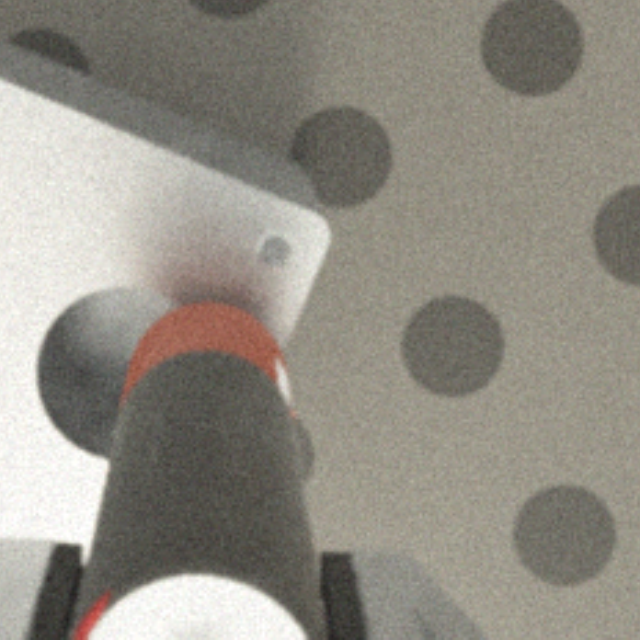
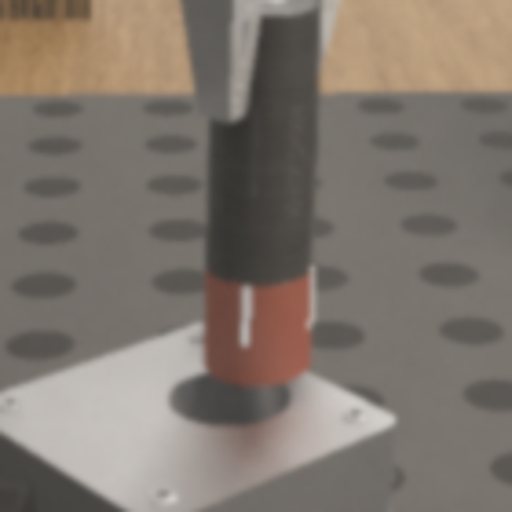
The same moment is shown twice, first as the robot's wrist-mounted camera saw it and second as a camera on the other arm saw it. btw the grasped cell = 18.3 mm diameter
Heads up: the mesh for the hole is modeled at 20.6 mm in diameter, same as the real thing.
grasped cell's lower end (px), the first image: x=207, y=380
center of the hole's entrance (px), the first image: x=123, y=374
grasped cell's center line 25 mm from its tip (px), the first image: x=204, y=464
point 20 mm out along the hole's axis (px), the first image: x=108, y=437
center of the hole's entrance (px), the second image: x=229, y=397
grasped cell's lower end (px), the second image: x=256, y=363
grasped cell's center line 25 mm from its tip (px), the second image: x=260, y=228
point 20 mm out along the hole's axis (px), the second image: x=232, y=287
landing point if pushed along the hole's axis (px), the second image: x=256, y=373
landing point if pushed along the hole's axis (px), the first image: x=207, y=375
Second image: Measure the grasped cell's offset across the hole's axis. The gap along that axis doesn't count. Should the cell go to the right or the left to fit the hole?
It should go to the left.
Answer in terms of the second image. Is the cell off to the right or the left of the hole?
It's off to the right.
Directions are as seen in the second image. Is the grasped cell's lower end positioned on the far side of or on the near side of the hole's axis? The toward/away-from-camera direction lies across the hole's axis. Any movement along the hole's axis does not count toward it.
far side
